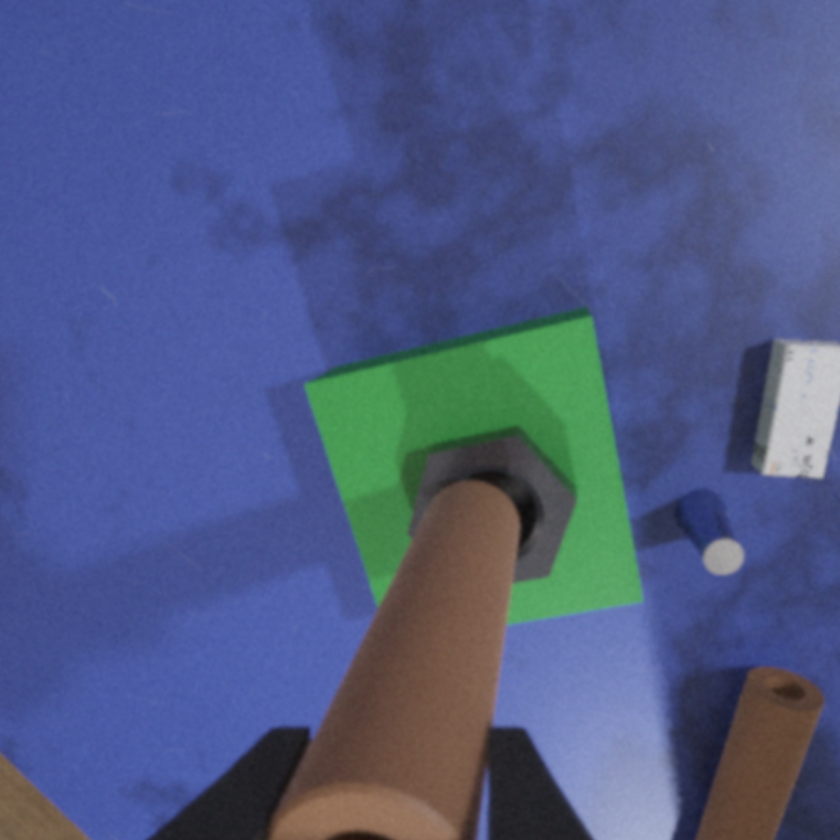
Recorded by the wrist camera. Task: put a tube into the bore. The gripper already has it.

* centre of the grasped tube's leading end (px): (472, 526)
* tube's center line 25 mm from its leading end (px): (459, 565)
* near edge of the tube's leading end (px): (483, 482)
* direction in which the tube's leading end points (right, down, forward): [0.08, -0.36, 0.93]
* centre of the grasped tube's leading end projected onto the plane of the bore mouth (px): (475, 516)
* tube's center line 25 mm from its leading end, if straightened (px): (459, 566)

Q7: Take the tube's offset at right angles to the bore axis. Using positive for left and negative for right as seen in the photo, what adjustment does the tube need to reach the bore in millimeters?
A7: -4.1 mm

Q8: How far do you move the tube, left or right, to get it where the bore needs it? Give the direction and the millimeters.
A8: 4.1 mm right
